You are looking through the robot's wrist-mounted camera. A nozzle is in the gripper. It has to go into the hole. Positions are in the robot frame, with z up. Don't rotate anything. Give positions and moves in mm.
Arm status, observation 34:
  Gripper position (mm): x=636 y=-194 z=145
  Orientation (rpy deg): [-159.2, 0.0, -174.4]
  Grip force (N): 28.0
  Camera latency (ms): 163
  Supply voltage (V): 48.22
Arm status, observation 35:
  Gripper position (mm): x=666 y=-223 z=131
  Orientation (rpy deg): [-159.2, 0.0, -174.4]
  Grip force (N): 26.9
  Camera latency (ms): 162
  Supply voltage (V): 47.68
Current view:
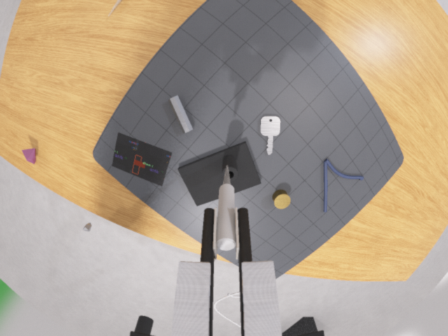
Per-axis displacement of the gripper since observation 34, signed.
x=30 y=-29 z=-14
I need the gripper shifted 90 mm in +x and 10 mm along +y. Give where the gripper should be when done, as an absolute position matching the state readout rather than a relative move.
x=756 y=-213 z=131
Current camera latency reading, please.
162 ms
